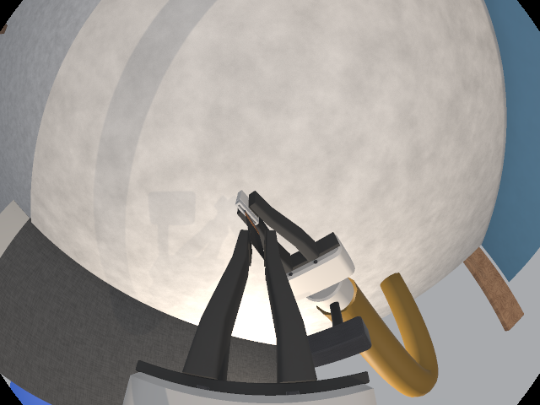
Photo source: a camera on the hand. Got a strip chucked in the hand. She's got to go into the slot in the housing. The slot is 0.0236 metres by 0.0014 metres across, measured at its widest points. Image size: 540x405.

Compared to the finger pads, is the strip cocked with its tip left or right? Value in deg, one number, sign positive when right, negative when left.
-11
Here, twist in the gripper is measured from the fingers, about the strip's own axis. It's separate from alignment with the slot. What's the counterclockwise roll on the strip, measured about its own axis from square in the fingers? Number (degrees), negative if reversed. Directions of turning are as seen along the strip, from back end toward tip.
29
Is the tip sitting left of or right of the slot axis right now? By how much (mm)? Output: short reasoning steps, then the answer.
Tip at (251, 220), slot at (247, 214)
Gap along the axis ≈ 0.6 mm
Pushed straight in, it lands at (251, 219)
Its miss has a component of 4.7 px right
Scale that way ≈ 1.14 px/mm
Offset = 4.7 / 1.14 = 4.1 mm
=> 4.1 mm right
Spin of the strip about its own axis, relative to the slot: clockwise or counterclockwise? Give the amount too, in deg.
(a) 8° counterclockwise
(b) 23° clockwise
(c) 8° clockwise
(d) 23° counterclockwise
c
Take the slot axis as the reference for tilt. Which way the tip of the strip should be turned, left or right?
It should be turned to the right.
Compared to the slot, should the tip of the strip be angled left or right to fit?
Right.
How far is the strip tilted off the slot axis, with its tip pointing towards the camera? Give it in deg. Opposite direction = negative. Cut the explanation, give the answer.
-8
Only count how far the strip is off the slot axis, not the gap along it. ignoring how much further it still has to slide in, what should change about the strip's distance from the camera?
make it closer
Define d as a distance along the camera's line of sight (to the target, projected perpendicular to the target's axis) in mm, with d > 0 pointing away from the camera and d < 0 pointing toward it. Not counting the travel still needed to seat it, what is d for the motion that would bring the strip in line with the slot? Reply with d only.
-5.1
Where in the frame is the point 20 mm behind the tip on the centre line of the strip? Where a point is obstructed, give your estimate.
(254, 231)
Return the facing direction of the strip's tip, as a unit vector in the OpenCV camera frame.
[-0.19, -0.38, 0.90]
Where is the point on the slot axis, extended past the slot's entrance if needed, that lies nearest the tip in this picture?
(247, 214)
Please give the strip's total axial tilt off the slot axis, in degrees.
11
